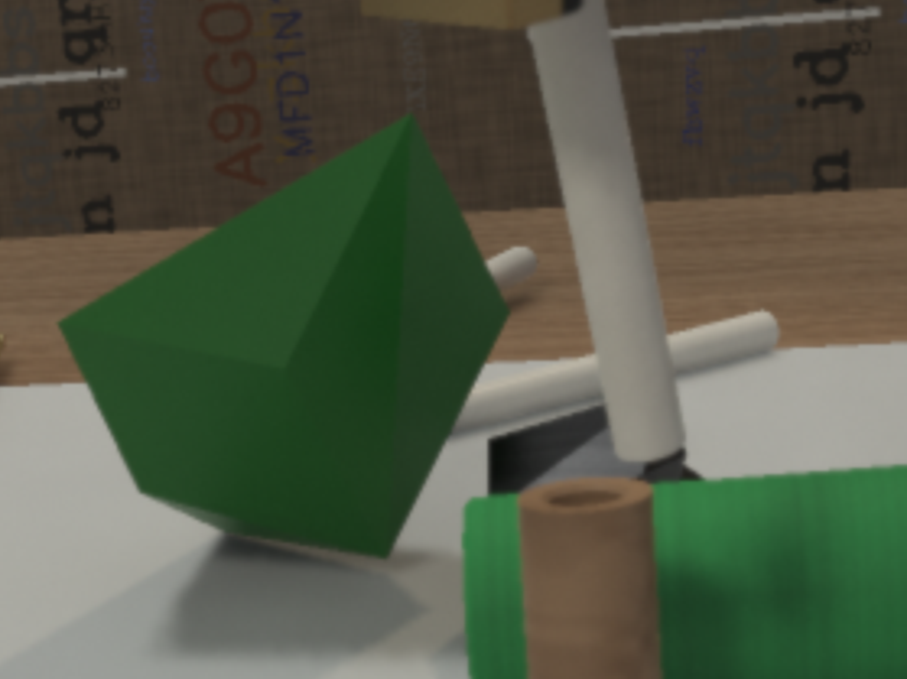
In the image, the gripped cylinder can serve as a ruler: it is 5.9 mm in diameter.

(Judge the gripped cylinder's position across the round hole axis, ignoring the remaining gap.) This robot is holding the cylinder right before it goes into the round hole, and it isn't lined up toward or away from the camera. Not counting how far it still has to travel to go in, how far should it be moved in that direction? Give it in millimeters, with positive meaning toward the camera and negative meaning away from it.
-12.2 mm
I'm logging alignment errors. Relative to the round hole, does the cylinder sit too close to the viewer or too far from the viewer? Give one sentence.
It sits too close to the viewer.
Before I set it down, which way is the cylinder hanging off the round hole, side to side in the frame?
Right
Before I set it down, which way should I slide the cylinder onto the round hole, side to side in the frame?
Left
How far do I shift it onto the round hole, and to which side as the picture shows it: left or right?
5.8 mm to the left
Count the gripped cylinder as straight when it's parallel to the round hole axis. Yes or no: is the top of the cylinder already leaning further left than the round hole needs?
yes
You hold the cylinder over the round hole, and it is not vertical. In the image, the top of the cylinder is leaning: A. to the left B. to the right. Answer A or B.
A
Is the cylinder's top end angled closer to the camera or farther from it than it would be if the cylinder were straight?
It's angled closer to the camera.
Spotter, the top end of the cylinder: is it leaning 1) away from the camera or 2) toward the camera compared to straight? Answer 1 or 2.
2
